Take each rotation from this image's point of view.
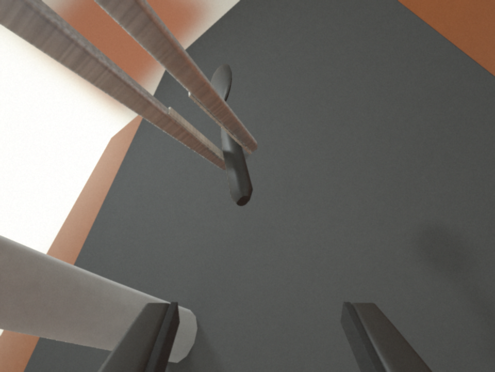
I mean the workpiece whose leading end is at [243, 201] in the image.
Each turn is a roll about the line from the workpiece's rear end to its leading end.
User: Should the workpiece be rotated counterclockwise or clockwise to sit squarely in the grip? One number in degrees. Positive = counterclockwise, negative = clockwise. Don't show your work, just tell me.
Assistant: -19
